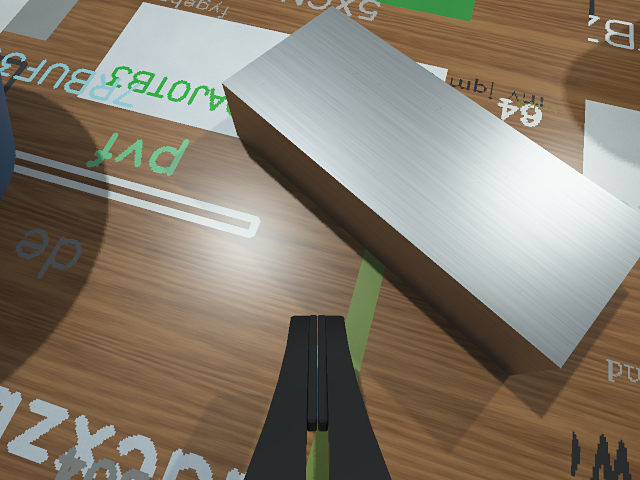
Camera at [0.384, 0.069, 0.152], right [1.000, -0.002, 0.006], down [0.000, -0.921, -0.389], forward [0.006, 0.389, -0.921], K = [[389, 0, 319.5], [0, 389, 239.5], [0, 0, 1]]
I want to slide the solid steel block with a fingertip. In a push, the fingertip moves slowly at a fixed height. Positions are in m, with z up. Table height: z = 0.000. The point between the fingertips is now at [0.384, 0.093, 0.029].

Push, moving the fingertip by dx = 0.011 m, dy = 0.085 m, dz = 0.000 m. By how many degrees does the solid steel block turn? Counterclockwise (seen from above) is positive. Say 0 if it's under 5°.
-22
